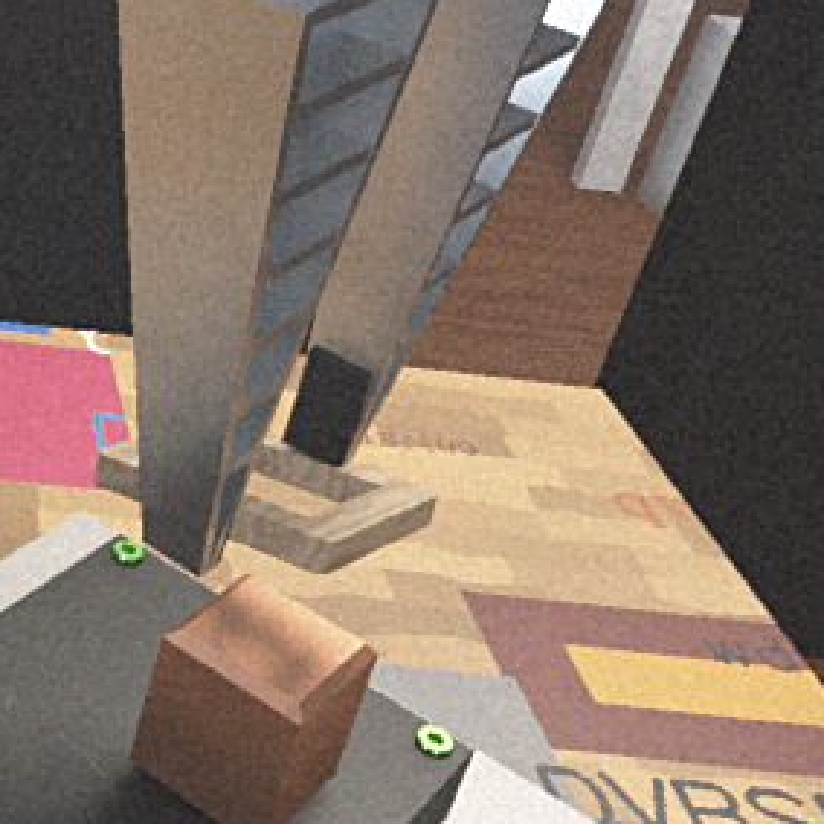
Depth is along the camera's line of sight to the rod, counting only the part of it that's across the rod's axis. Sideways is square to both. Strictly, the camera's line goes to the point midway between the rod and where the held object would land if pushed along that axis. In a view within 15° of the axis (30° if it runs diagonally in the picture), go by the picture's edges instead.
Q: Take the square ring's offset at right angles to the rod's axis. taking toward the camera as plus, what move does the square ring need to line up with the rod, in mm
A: +3.2 mm
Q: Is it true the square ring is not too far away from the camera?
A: No
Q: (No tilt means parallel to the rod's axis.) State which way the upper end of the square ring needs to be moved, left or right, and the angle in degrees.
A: Right, 4 degrees
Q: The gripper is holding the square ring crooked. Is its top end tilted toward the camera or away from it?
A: away
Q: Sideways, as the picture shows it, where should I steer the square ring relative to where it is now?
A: Further right
